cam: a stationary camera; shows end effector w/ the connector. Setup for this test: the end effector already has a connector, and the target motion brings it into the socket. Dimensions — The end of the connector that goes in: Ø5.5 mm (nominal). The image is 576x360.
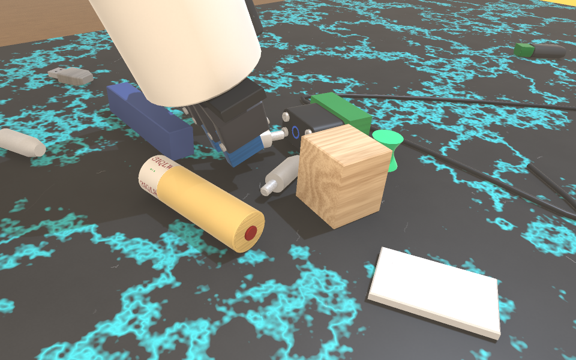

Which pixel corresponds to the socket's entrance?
x=295, y=132
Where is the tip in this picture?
x=283, y=134
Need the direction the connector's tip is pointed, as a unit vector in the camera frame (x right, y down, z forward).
[0.88, -0.21, 0.43]
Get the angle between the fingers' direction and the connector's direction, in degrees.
68
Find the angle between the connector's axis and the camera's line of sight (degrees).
63
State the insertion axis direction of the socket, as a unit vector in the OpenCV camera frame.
[0.86, -0.23, 0.46]
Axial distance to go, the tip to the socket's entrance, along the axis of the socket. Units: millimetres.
8.8 mm
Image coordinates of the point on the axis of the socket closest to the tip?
x=283, y=134
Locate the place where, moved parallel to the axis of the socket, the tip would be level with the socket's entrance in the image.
x=295, y=131
